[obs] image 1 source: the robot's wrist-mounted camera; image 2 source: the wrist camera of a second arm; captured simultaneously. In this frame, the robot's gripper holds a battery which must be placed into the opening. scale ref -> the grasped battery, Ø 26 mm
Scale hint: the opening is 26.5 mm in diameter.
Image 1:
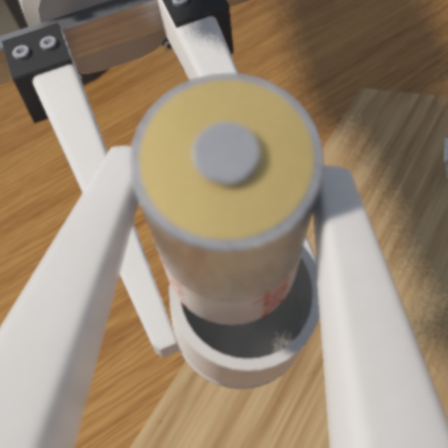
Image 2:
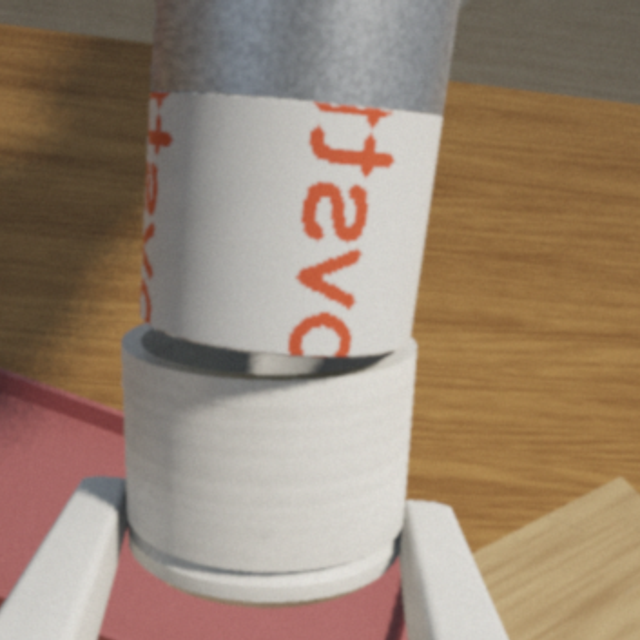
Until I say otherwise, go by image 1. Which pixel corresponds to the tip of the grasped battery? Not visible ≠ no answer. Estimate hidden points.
[231, 257]

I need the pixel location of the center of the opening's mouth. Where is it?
[246, 289]

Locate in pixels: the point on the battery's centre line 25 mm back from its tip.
[229, 216]

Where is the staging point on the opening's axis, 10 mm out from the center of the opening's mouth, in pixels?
[249, 274]

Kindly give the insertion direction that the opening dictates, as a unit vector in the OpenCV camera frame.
[-0.03, 0.51, 0.86]

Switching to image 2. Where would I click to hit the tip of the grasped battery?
[274, 326]

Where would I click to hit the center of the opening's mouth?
[268, 339]

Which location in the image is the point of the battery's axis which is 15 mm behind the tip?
[290, 164]

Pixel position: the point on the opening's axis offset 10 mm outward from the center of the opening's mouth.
[270, 241]

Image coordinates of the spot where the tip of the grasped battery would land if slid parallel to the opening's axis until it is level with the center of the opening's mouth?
[273, 354]

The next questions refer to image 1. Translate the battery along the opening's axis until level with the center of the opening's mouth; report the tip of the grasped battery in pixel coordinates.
[230, 262]

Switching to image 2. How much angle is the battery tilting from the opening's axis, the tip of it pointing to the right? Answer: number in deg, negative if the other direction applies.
-4.2

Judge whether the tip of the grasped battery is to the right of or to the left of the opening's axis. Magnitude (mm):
right, 1 mm

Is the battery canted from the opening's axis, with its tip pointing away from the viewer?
no

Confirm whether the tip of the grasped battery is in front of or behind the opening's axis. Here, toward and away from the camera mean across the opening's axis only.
in front

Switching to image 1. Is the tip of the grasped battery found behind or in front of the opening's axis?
behind

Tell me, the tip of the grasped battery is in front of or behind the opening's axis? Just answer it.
behind
